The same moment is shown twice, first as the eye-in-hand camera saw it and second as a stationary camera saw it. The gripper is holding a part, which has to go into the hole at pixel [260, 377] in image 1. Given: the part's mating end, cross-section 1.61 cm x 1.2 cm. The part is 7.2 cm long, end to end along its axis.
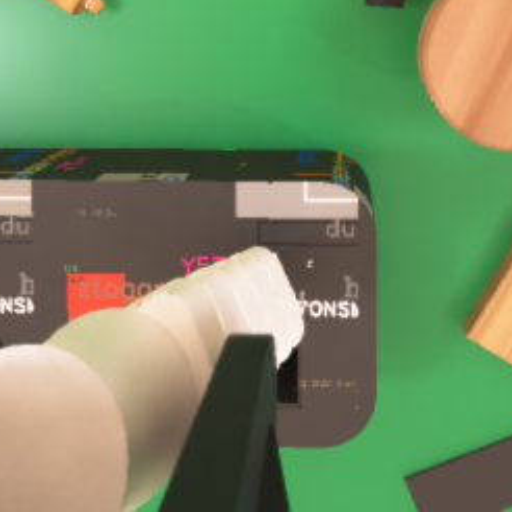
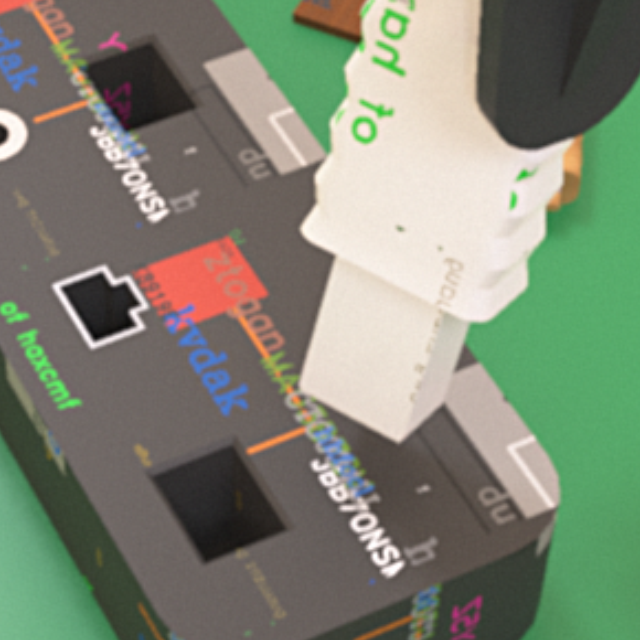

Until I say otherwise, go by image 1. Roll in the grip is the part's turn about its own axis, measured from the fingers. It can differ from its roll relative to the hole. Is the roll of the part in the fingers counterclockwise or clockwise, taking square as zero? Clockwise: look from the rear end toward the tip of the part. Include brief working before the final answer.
Across its tip, its midline runs from [242, 272] to [266, 328]
Square in the fingers, that would run from [255, 269] to [253, 331]
So it's rolled about 29° counterclockwise
=> counterclockwise

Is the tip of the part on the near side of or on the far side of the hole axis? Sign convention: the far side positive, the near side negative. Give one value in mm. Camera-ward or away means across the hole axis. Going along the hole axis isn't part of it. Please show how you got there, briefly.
Image 1: tip at [254, 299], hole at [260, 377]
Image 2: tip at [369, 398], hole at [219, 498]
Let g be the gap along the axis, d the offset away from image 1's camera, and s the offset to the right in image 1
s ≈ -5.2 mm
In image 1 it looks -12.7 mm out along the axis: 0.58 g + 0.82 d + 0.02 s = -12.7
In image 2 it looks 13.4 mm out along the axis: 0.6 g - 0.17 d - 0.78 s = 13.4
Solving: g = 9.3 mm, d = -22.0 mm
=> -22.0

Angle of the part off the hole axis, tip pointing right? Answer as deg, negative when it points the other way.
12

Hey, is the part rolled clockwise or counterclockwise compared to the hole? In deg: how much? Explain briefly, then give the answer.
Across its tip, its midline runs from [242, 272] to [266, 328]
Matched to the hole, that would run from [256, 269] to [252, 331]
So it's rolled about 30° counterclockwise
=> 30° counterclockwise

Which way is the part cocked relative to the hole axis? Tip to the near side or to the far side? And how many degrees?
16° to the far side

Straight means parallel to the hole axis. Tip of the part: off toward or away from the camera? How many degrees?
Away, 16°
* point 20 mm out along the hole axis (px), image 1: [244, 450]
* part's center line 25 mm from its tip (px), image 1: [210, 331]
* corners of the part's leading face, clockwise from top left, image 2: [301, 390], [341, 357], [437, 407], [398, 442]
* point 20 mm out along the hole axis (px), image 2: [218, 405]
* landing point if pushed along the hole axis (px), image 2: [366, 441]
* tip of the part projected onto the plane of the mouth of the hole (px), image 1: [261, 277]
